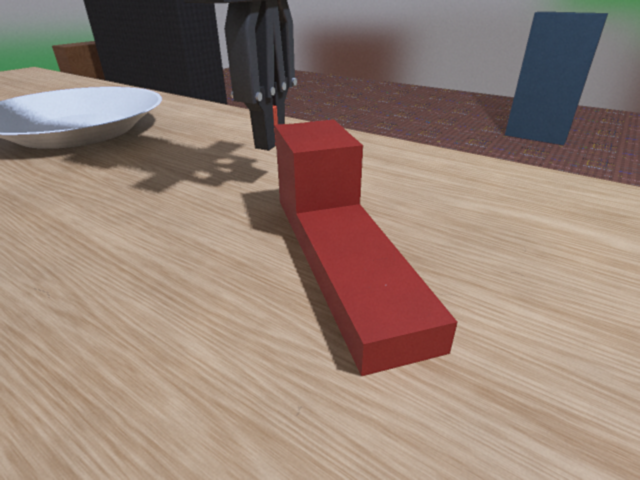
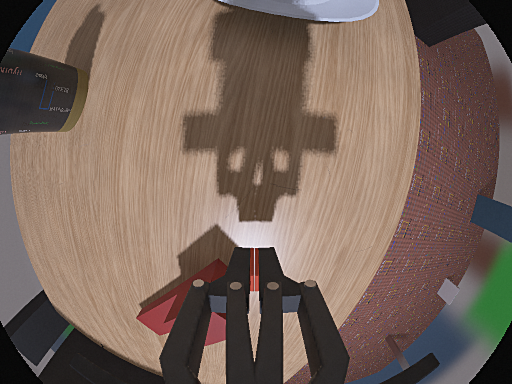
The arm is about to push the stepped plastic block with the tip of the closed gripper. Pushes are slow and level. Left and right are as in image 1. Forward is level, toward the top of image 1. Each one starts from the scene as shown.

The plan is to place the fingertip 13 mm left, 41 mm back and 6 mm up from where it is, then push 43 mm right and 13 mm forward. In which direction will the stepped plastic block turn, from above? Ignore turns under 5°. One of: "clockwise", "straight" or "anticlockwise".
clockwise

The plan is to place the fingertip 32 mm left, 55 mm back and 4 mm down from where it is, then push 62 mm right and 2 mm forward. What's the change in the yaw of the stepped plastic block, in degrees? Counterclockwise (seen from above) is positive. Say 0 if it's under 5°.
-21

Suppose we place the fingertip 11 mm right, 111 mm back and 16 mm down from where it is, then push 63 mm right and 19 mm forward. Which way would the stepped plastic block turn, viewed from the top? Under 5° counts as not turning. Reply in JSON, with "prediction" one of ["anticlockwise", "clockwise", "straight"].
{"prediction": "anticlockwise"}

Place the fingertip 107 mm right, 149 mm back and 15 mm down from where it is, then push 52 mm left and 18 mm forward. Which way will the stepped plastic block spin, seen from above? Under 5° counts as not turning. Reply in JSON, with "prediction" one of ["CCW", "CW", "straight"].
{"prediction": "CW"}

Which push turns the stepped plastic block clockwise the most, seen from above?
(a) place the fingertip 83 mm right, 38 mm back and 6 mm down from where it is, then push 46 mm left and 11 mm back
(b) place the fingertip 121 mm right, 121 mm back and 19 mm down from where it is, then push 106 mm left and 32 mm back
(b)

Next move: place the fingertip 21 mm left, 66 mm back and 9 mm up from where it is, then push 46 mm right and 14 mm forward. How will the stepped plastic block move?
It slides, and turns clockwise by about 15° (seen from above).
